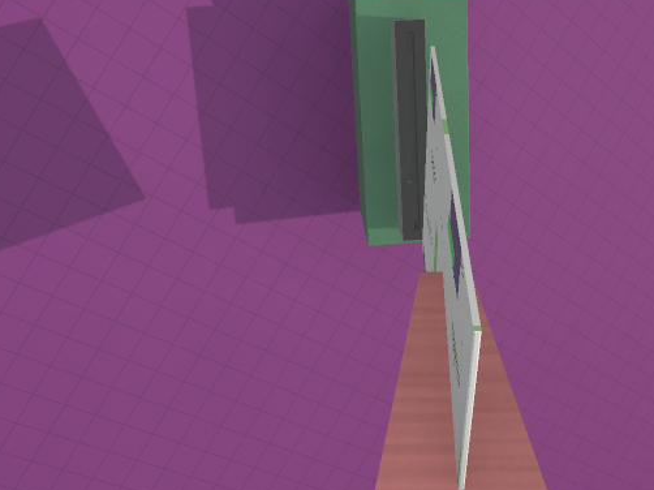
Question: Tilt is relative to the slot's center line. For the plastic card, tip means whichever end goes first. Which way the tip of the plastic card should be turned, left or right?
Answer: It should be turned to the left.
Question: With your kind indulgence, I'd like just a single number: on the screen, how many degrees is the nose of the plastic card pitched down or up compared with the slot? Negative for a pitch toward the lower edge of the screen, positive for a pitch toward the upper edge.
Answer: +19°
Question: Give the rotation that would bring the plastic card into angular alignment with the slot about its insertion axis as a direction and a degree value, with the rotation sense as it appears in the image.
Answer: anticlockwise 2 deg
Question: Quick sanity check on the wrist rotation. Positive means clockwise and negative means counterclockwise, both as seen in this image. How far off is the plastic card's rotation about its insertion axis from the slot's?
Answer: 2°
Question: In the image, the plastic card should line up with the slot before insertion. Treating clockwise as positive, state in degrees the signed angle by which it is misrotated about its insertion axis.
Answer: +2°
